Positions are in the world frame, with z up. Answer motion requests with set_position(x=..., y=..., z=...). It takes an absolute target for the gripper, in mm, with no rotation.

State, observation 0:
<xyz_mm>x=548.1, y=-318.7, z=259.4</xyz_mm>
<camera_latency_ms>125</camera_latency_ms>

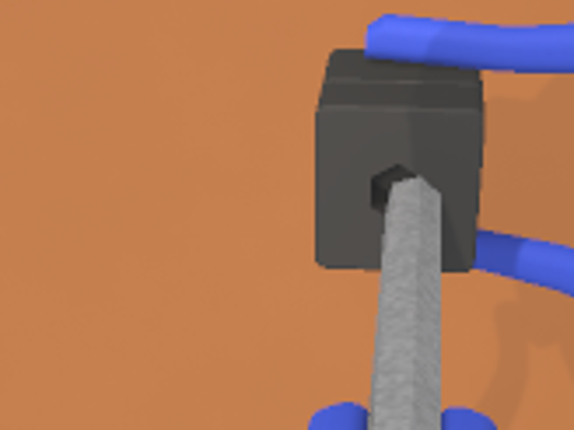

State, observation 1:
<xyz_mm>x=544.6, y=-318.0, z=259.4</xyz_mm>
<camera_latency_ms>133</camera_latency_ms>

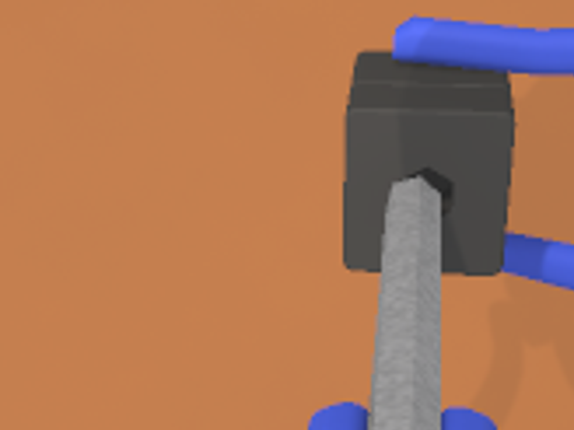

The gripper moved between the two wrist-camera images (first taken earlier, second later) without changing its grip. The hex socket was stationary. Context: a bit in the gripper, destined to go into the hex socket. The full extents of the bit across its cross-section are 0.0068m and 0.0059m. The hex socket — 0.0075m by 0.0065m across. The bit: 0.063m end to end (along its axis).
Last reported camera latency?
133 ms

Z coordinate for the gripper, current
259.4

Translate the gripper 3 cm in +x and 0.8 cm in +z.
set_position(x=574.6, y=-318.0, z=267.4)
